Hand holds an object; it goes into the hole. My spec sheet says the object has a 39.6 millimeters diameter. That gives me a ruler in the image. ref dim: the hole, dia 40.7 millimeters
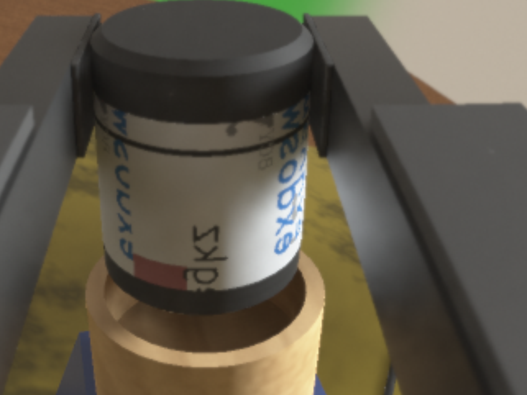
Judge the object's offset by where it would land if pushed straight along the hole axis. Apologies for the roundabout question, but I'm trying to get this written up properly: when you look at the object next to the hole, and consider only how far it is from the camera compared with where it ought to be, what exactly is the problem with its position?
It's too far from the camera
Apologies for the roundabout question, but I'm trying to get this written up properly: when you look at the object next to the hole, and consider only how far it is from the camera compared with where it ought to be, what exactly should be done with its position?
Move it closer to the camera
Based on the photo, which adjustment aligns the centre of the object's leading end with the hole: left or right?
Right
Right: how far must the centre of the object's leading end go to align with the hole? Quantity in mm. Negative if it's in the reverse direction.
0.7
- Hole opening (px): [205, 285]
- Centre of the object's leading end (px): [201, 260]
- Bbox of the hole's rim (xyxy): [104, 231, 306, 353]
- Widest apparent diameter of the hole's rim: 202 px
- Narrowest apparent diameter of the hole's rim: 122 px
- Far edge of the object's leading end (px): [202, 215]
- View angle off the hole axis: 52°
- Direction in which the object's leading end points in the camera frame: [0.00, 0.95, 0.32]
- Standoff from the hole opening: 2.5 mm
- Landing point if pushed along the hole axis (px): [201, 270]
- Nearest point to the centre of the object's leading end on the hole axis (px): [205, 275]
